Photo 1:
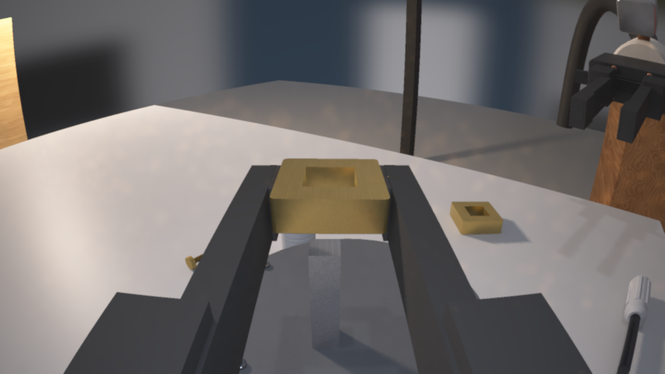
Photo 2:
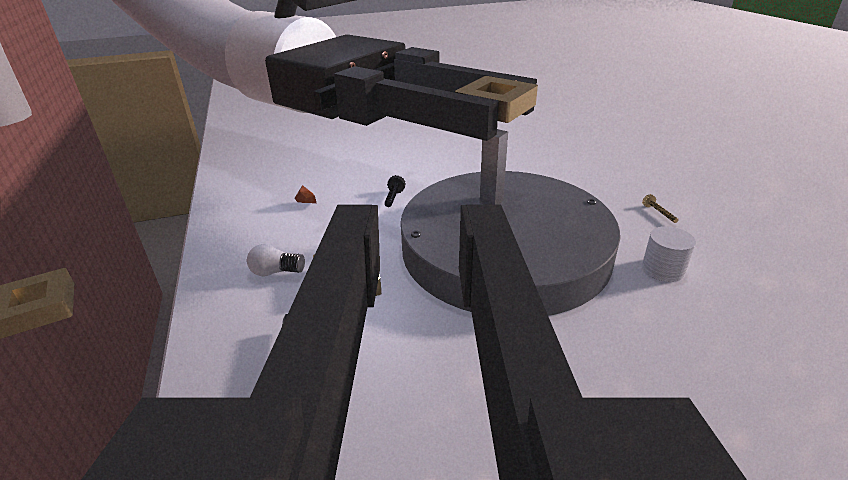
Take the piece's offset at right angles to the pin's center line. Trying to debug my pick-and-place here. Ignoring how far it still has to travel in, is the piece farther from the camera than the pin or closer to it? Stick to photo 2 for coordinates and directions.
Closer

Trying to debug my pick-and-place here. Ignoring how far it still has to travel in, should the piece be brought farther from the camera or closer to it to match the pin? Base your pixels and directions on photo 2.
Farther

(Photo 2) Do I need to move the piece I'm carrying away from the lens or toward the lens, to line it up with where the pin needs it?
I need to move it away from the lens.
